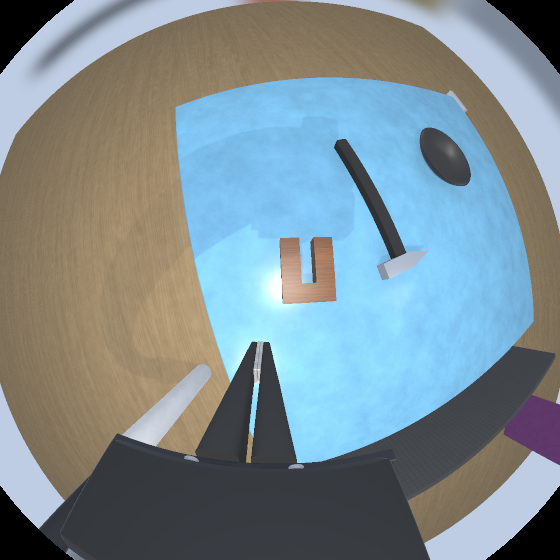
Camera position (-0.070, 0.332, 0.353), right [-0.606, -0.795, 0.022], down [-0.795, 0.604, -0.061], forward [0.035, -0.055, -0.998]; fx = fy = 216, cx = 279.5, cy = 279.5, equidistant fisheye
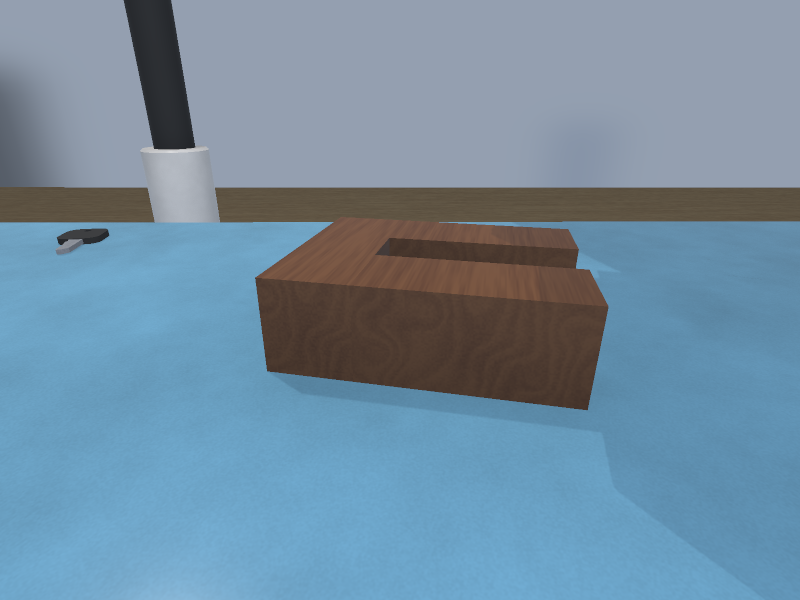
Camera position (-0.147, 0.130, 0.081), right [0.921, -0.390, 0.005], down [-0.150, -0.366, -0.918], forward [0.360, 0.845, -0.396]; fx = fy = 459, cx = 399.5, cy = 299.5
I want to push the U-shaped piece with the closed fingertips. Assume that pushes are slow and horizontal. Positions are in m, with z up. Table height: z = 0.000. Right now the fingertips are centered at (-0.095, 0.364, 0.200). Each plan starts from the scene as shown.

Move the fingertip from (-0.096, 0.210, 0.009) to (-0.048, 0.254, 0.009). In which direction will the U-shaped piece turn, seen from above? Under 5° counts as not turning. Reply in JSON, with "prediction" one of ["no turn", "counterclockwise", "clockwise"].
{"prediction": "counterclockwise"}

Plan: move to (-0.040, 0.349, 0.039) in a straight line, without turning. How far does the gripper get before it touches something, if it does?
All the way

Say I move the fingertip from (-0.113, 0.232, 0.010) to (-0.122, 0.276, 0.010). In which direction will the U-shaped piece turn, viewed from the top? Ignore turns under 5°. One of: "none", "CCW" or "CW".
CW
